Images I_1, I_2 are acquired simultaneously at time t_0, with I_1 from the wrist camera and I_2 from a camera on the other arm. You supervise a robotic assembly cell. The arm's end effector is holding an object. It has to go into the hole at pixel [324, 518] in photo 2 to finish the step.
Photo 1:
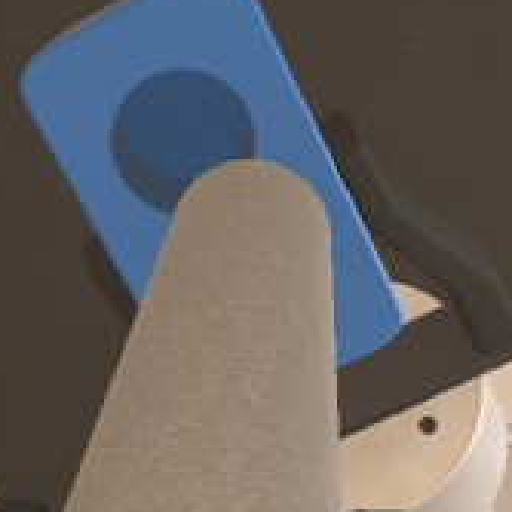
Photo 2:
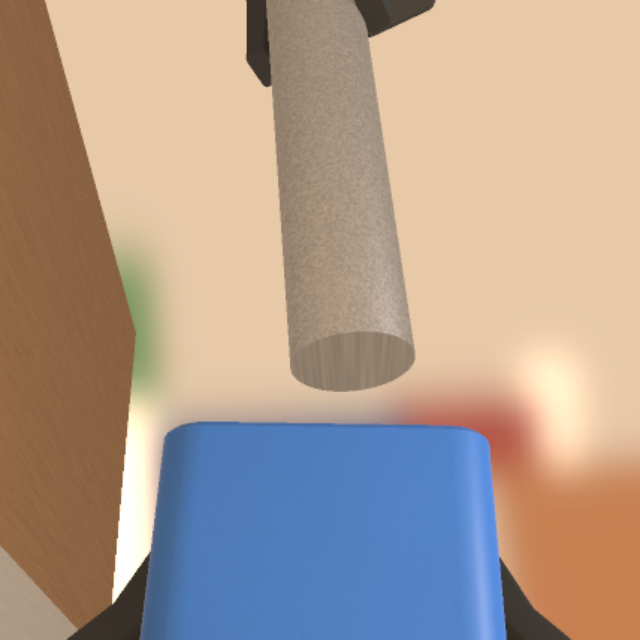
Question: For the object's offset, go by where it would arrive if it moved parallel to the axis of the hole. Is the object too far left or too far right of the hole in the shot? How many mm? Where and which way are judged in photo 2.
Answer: Right, 6.2 mm
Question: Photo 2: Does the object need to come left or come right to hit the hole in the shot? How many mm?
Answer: Left, 6.2 mm
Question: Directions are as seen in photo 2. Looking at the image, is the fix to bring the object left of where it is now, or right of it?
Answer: The fix is to bring it left.
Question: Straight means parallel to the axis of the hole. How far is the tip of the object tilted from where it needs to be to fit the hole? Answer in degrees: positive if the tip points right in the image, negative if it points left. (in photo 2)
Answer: +5°
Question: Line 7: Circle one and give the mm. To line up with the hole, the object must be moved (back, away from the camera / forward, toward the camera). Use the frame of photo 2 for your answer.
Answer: Back, away from the camera, 15.2 mm
